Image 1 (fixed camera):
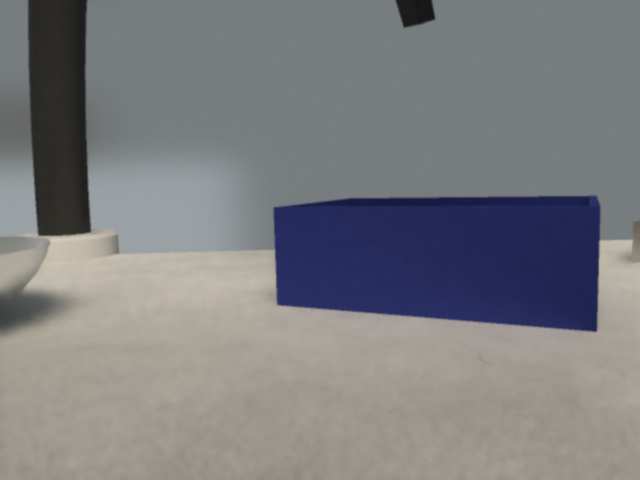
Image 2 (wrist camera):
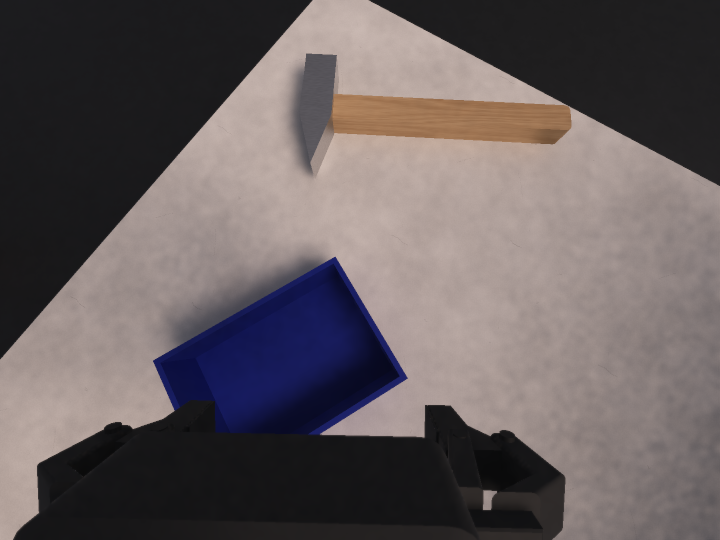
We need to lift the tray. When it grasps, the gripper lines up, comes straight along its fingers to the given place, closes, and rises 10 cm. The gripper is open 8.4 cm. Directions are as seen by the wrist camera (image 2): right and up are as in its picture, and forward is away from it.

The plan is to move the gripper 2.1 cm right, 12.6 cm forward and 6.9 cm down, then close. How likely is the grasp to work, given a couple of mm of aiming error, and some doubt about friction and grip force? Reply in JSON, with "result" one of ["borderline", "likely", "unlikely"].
{"result": "unlikely"}
